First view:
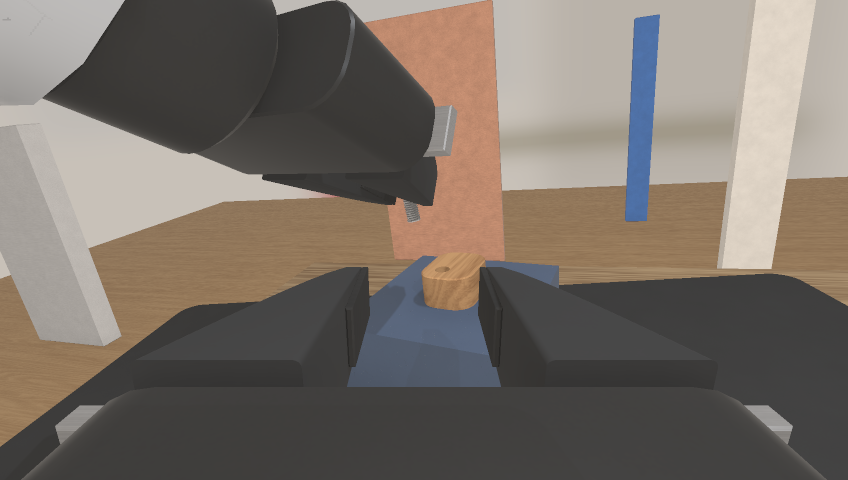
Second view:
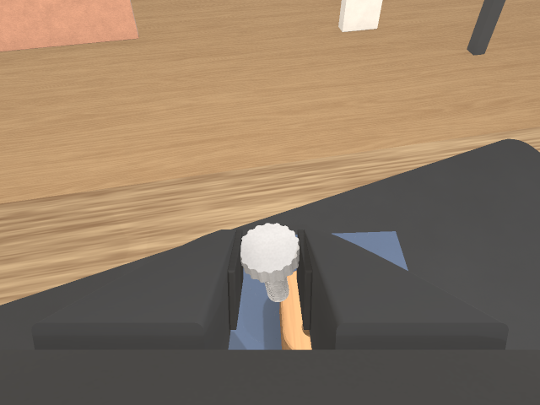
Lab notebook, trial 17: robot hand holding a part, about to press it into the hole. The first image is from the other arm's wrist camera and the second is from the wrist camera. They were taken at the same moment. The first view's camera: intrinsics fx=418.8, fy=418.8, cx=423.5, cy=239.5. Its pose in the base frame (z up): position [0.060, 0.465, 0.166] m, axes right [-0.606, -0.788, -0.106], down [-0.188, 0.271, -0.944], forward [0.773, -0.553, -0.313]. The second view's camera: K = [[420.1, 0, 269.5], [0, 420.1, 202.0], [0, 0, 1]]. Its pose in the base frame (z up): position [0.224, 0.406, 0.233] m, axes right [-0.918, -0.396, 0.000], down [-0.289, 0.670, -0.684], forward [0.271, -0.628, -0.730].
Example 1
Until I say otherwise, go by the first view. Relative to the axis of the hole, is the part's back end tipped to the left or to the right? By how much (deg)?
Left, 6°
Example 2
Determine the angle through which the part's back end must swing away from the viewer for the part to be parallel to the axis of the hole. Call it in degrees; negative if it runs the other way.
-3
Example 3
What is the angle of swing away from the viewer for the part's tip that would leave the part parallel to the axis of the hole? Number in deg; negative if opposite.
3
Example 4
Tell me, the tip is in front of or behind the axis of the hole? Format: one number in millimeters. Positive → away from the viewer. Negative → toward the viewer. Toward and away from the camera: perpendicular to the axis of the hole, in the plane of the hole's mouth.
5.9
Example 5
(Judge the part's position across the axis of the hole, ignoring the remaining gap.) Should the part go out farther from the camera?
No
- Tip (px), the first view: [414, 220]
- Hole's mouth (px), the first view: [442, 269]
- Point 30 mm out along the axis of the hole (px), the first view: [437, 220]
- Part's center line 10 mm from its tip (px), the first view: [410, 203]
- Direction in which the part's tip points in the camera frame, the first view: [0.22, 0.94, 0.26]
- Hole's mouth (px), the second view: [312, 327]
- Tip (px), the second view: [278, 292]
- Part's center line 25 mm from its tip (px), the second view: [269, 251]
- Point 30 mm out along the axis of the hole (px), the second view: [318, 288]
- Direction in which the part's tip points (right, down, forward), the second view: [0.12, 0.67, 0.73]
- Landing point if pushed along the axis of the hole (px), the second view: [277, 331]
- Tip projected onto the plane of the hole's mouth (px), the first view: [419, 268]
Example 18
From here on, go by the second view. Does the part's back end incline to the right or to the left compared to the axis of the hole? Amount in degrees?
Left, 7°
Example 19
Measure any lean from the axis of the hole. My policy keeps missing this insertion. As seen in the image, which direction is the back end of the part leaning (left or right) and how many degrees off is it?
Left, 7 degrees
